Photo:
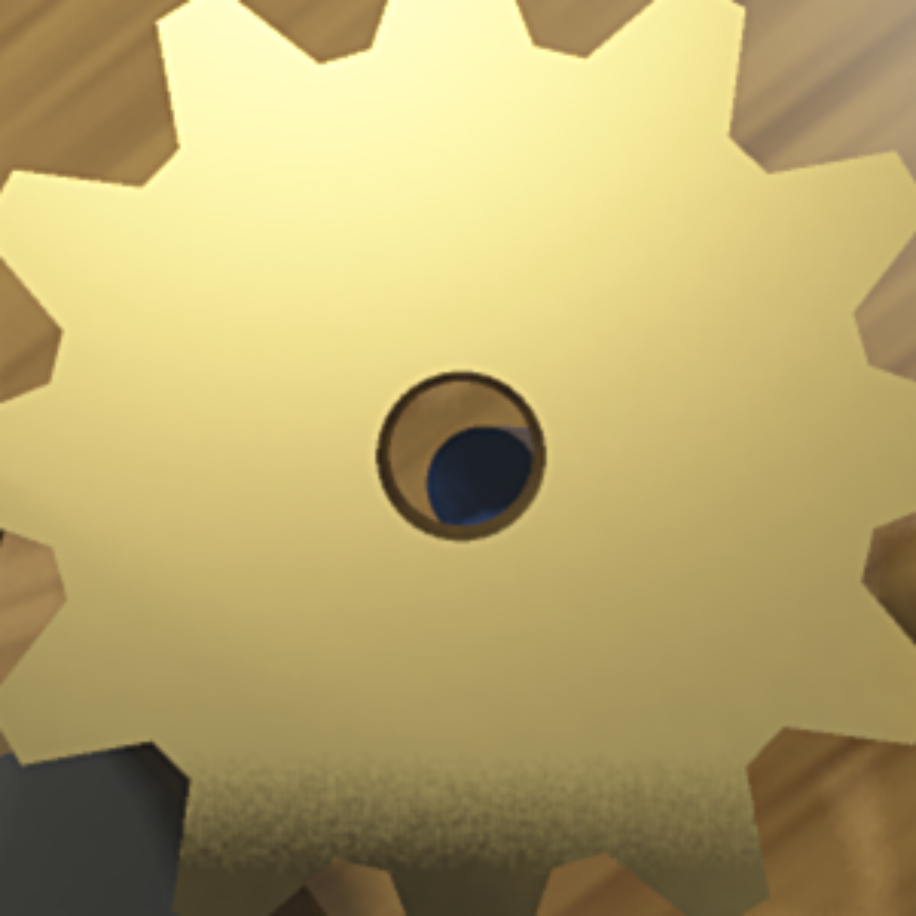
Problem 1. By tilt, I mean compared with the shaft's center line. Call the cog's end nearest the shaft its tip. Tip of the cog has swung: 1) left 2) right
1

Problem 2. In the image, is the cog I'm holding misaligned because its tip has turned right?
No

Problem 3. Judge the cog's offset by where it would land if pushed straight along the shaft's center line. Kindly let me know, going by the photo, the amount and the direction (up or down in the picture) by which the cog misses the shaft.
Up, 1.5 mm
